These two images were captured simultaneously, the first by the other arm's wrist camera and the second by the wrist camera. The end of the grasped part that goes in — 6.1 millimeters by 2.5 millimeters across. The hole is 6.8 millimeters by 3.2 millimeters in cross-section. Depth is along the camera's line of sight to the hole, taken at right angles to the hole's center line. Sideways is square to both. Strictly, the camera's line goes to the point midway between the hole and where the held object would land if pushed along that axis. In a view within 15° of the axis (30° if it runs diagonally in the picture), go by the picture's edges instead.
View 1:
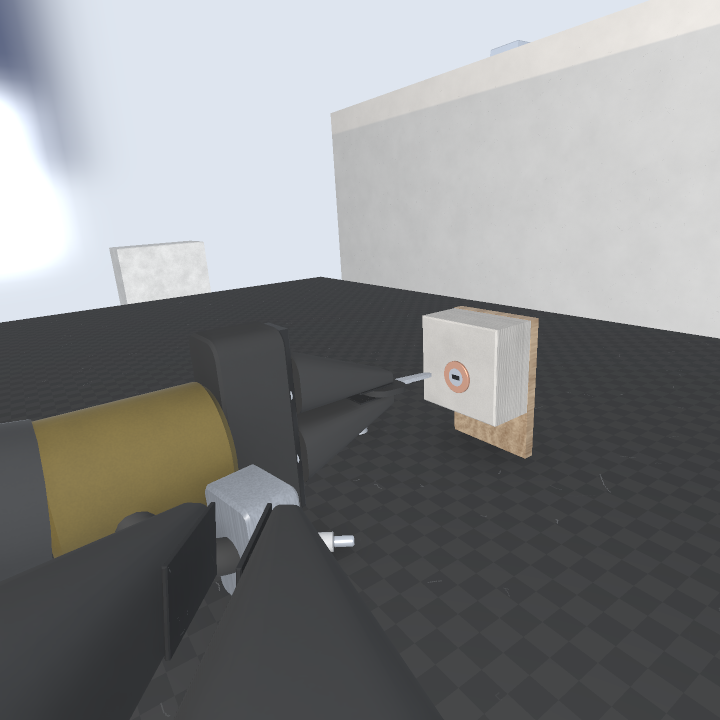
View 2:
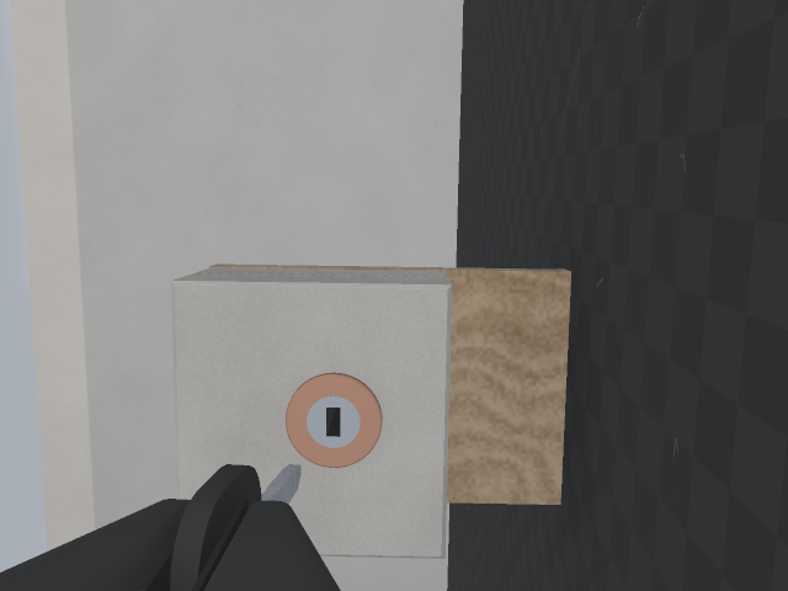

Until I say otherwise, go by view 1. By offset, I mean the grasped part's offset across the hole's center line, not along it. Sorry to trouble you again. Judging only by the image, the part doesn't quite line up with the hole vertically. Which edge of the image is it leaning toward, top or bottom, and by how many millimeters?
Top, 6.8 mm
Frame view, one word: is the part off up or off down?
up
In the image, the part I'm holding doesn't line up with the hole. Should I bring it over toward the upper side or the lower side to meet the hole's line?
lower
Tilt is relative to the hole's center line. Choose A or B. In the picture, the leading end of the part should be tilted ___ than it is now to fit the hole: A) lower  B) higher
B
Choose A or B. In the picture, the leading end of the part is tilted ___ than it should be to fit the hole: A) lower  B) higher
A
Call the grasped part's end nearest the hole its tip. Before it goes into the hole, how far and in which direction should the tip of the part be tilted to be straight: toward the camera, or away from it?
4° toward the camera
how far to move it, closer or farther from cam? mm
closer, 0.8 mm
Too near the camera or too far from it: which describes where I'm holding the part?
Too far from it.
